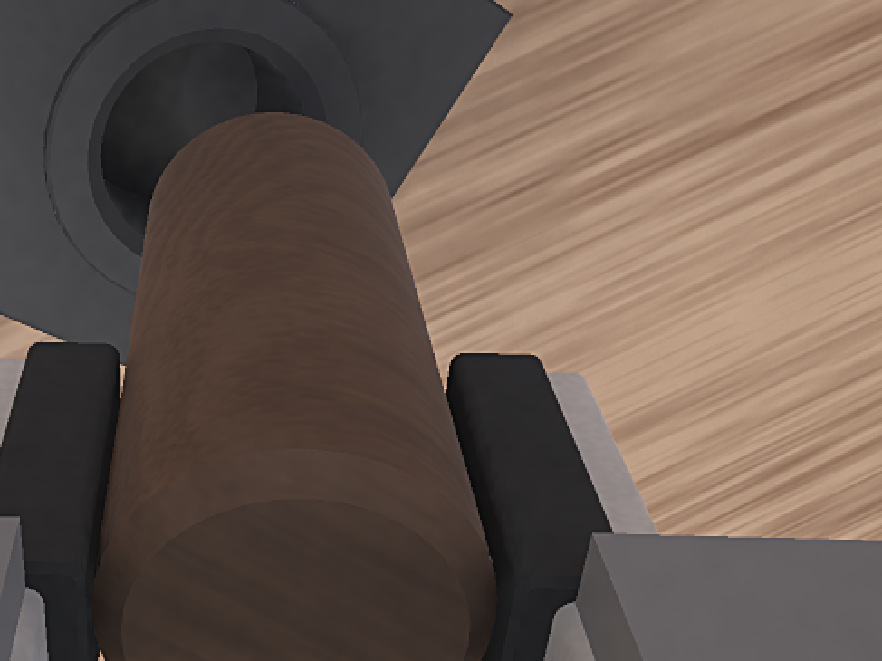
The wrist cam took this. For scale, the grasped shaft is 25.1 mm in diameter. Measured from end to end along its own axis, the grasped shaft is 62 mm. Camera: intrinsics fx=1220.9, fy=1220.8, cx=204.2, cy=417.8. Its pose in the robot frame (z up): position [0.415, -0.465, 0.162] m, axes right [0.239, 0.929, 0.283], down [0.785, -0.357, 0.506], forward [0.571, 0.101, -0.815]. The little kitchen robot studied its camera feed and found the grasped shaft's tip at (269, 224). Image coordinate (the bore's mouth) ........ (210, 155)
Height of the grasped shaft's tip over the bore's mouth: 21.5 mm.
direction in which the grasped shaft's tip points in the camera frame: [0.02, -0.54, 0.84]
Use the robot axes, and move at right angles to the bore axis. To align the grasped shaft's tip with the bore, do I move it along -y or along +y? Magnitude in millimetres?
0 mm
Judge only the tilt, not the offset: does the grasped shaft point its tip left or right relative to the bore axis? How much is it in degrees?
right, 18°
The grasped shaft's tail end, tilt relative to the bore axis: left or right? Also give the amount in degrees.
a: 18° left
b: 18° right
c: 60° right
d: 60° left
a
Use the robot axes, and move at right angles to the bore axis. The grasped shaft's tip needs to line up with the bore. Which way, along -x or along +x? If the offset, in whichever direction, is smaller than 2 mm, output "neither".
neither
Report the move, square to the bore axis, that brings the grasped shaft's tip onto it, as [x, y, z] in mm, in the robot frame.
[0.0, 0.0, 0.0]
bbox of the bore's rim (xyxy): [105, 47, 311, 255]
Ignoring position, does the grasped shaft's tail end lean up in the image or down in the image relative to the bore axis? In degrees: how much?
down, 1°
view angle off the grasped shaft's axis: 24°
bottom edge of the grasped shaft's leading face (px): (266, 314)
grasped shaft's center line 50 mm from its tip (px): (287, 520)
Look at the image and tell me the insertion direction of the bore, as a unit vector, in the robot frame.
[0.00, 0.00, -1.00]
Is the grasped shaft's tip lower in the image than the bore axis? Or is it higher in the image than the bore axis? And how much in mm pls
0 mm
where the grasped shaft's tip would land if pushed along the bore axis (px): (210, 155)
